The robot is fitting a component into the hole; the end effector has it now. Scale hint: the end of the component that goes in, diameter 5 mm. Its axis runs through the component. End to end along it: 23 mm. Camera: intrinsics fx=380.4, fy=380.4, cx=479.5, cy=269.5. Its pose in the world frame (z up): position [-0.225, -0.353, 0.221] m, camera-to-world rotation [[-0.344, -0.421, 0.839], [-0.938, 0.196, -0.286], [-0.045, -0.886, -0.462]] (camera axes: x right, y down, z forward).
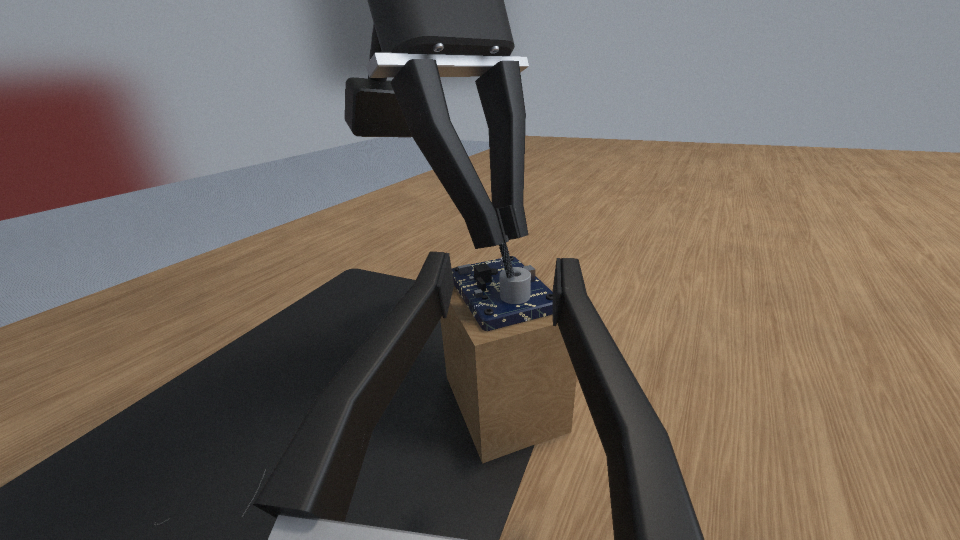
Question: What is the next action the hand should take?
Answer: Tilt the component's tail end 14° right and 19° toward the camera, pivoting on its tip. Move the component 2.2 mm right and 6.1 mm away from the camera. Then slide it straight in.

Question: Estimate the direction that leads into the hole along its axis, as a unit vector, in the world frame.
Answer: [0.00, 0.00, -1.00]

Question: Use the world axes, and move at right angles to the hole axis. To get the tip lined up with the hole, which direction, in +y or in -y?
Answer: -y

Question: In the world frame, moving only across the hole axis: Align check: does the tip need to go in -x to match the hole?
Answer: No

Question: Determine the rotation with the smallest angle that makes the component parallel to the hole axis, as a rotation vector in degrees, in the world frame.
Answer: [5, -23, 0]
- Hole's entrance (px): (515, 273)
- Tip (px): (511, 277)
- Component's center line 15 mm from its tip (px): (504, 251)
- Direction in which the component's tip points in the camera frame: [0.26, 0.96, 0.13]
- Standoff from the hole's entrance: 1.0 mm
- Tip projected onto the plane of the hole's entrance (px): (511, 278)
